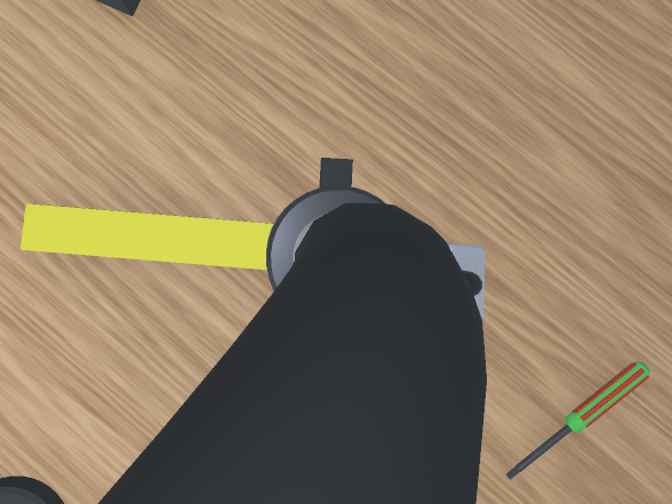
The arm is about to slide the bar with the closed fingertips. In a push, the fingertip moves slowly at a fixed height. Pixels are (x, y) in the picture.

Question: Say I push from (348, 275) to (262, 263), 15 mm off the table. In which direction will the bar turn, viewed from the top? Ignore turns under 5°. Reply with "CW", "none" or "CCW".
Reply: none
